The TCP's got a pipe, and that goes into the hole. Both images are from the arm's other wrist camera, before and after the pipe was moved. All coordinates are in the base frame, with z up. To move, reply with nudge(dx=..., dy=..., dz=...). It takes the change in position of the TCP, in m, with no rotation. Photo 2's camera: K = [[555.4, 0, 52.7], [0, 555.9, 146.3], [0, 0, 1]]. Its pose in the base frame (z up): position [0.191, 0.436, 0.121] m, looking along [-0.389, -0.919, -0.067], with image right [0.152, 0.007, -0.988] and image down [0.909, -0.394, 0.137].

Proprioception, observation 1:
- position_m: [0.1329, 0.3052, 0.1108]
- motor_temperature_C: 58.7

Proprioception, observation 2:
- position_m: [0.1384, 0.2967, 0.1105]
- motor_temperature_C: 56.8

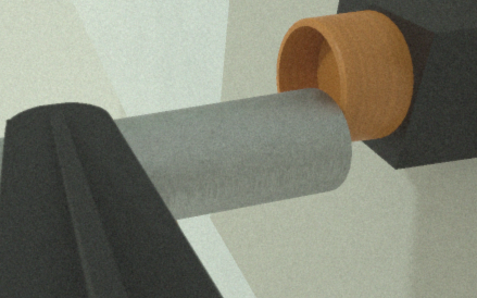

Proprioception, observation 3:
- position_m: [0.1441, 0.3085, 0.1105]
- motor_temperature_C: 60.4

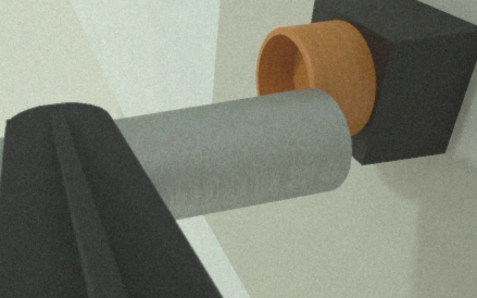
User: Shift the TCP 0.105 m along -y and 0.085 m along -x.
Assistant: nudge(dx=-0.0850, dy=-0.1050, dz=0.0000)
